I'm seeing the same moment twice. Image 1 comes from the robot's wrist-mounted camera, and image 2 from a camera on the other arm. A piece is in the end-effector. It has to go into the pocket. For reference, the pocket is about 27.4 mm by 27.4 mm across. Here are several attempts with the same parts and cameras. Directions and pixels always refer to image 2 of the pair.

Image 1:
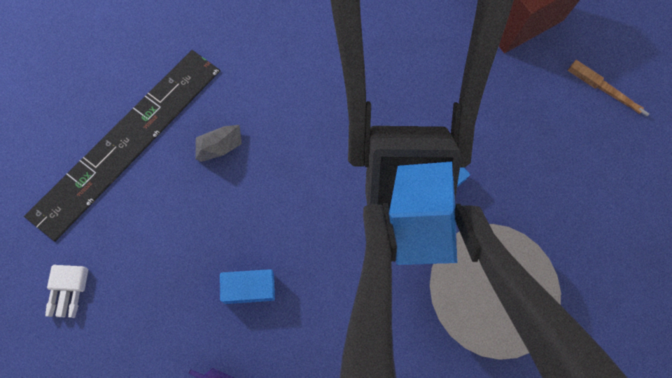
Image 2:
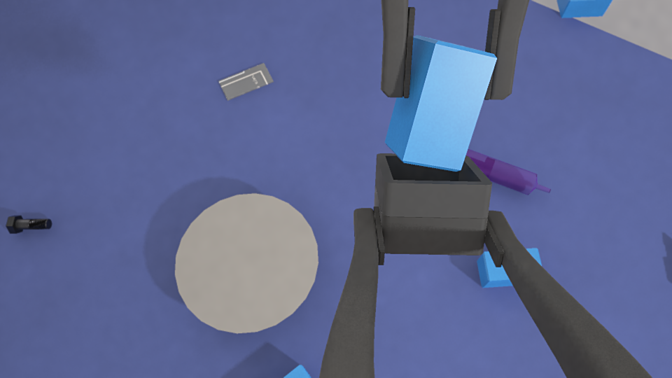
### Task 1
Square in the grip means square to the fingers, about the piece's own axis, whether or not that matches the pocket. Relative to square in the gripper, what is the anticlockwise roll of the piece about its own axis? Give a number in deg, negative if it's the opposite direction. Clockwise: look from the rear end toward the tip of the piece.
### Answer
+11
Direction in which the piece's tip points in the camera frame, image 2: [-0.22, 0.92, 0.32]

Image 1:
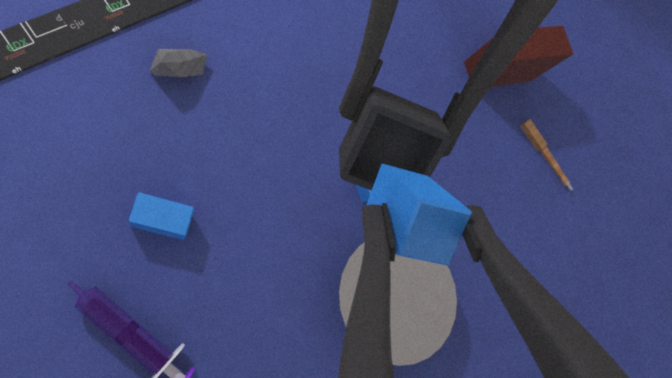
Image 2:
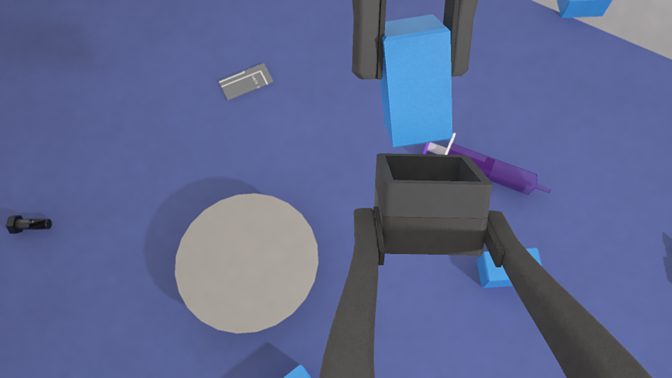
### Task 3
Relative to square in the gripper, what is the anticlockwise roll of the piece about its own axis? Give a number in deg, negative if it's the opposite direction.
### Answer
-18
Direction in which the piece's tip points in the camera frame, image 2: [0.14, 0.84, 0.52]

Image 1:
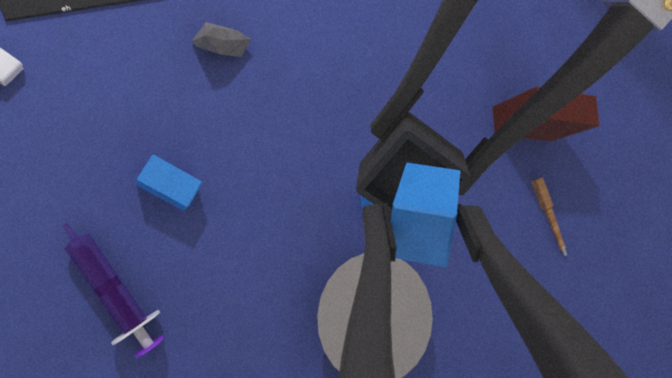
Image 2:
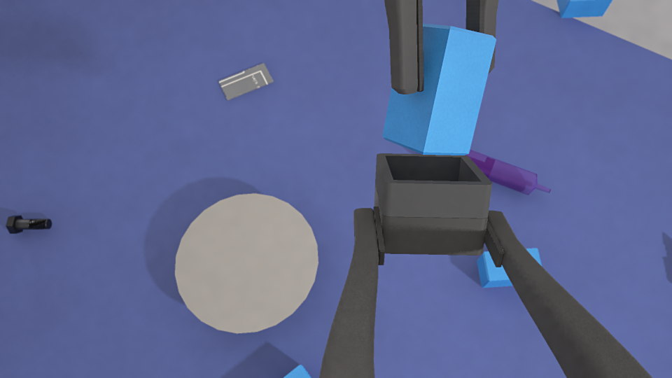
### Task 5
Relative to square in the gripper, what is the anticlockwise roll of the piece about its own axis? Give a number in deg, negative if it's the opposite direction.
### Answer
-2
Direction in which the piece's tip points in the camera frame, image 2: [-0.16, 0.95, 0.27]

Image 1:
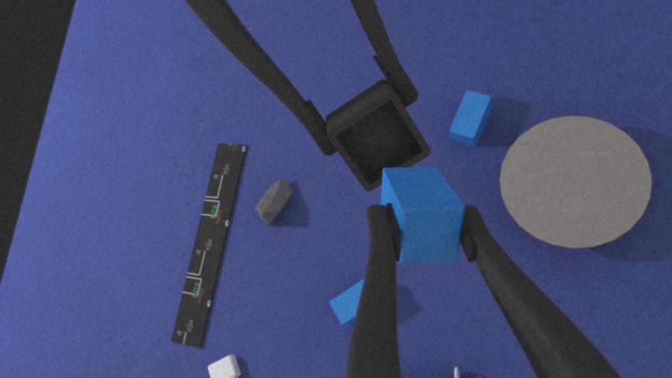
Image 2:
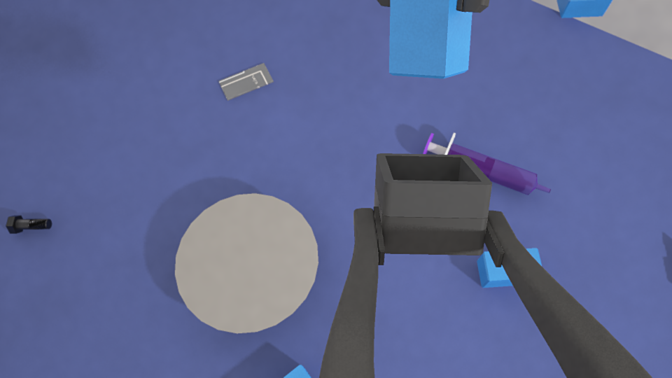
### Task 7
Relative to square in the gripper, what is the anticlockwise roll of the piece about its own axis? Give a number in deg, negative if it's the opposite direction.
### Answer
0
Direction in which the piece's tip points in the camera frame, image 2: [0.02, 0.94, 0.34]

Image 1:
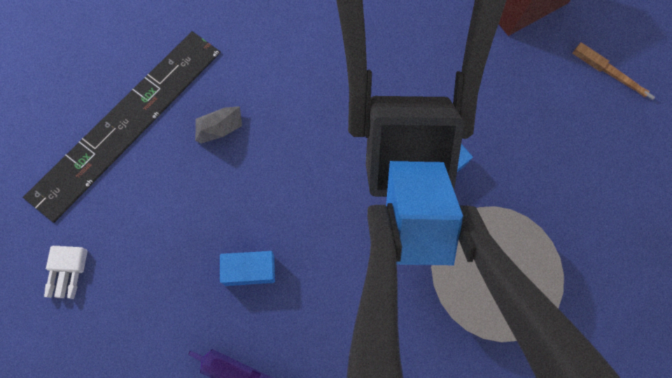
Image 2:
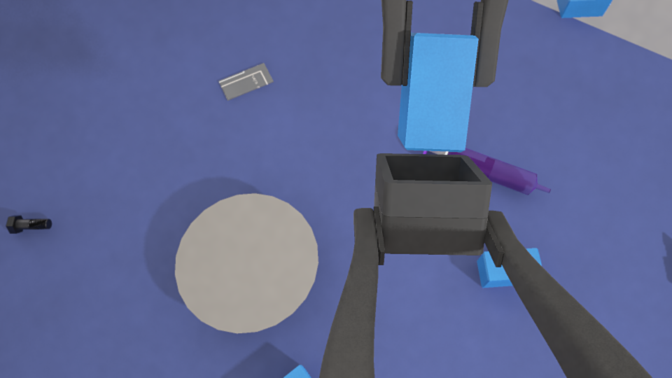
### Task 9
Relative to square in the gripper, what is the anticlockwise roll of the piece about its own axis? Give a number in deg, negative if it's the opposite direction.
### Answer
0
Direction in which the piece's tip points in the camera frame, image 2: [-0.04, 0.95, 0.30]

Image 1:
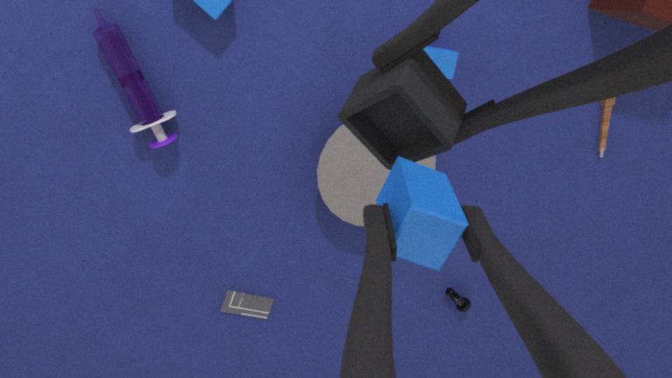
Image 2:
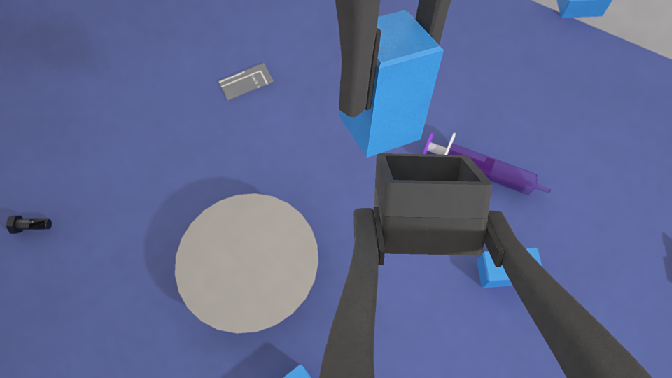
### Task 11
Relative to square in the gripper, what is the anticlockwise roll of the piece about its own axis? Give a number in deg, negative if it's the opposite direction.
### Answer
-21
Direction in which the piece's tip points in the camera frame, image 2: [-0.04, 0.61, 0.79]
